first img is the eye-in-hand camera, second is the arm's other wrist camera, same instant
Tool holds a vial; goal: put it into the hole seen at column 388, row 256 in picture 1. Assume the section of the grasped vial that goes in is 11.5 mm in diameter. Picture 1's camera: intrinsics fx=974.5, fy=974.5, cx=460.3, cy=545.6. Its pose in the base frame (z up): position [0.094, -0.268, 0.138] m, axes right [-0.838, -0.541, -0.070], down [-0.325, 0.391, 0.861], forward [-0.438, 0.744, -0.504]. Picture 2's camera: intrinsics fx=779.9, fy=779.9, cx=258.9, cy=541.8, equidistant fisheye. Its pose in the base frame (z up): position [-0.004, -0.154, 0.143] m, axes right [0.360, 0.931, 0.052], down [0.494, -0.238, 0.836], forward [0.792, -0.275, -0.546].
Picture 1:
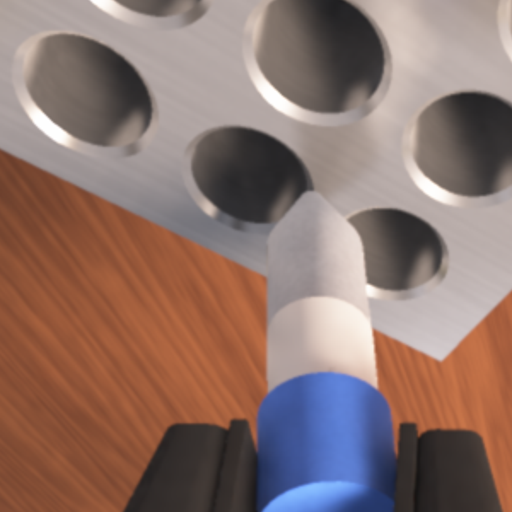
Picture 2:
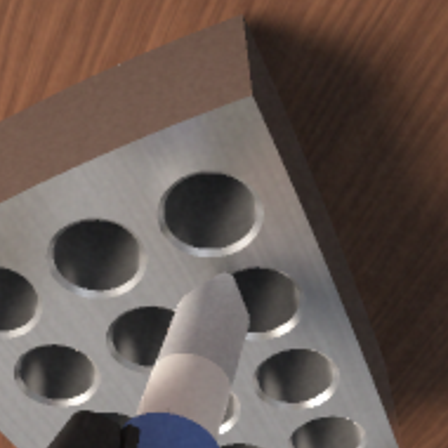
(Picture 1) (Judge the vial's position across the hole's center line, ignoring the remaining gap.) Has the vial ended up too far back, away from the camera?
No

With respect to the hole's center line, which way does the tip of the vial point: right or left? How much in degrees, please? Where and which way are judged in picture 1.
left, 10 degrees

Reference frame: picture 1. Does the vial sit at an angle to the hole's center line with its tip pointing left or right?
left

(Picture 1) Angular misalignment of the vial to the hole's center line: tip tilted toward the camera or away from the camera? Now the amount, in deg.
away, 8 degrees

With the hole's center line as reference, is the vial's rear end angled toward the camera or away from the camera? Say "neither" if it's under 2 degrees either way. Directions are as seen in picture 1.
toward

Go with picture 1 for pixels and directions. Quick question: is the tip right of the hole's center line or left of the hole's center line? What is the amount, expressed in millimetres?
left, 11.0 mm

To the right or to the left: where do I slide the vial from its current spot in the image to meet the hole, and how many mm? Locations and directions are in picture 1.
To the right, 11.0 mm
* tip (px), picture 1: (311, 200)
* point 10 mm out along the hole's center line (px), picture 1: (379, 311)
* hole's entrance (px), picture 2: (210, 215)
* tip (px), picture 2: (225, 279)
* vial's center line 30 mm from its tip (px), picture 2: (184, 404)
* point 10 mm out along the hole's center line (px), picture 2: (210, 251)
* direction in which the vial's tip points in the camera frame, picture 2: [0.16, -0.81, 0.57]
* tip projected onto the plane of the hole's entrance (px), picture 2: (225, 278)
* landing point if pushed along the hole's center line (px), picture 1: (312, 198)

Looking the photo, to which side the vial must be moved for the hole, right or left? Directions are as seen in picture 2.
Left

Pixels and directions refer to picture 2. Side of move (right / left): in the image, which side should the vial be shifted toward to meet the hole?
Left
